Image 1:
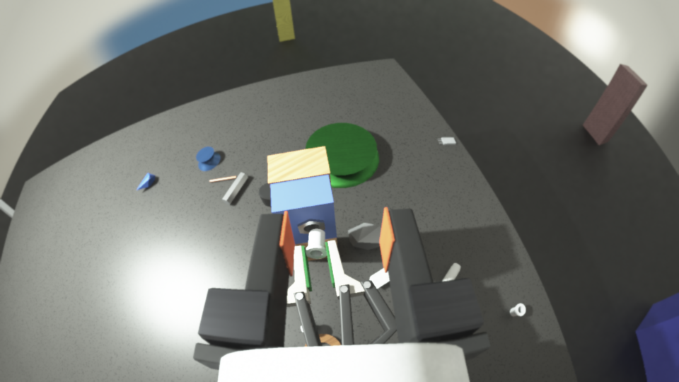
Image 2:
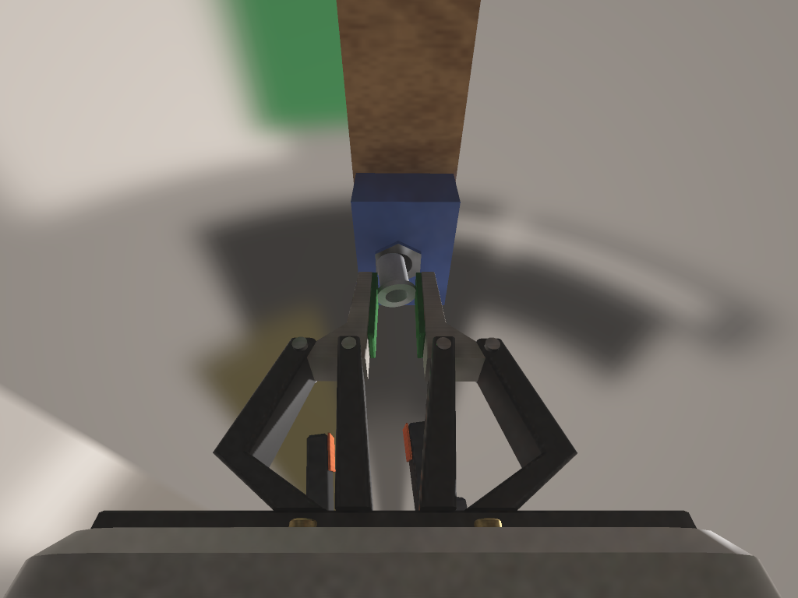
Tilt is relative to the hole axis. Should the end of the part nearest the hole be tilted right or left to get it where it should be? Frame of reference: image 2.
right

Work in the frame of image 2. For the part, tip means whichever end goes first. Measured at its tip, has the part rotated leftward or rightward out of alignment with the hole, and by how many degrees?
Leftward, 9°

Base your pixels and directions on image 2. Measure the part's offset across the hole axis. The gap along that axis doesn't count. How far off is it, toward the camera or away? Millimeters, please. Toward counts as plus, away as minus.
+3.9 mm

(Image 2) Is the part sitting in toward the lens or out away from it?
in

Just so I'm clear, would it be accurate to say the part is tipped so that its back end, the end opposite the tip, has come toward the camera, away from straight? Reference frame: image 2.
No

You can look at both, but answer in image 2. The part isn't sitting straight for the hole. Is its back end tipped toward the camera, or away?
Away

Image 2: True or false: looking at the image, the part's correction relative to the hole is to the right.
True
